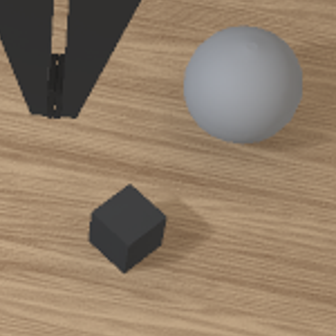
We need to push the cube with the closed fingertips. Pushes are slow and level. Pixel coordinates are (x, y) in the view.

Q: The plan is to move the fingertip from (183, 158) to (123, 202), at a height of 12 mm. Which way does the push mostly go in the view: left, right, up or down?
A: left

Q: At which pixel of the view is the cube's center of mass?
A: (126, 228)

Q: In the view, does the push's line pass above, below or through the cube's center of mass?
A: Above it

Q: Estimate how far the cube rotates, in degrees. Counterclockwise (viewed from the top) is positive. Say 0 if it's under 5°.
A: 42
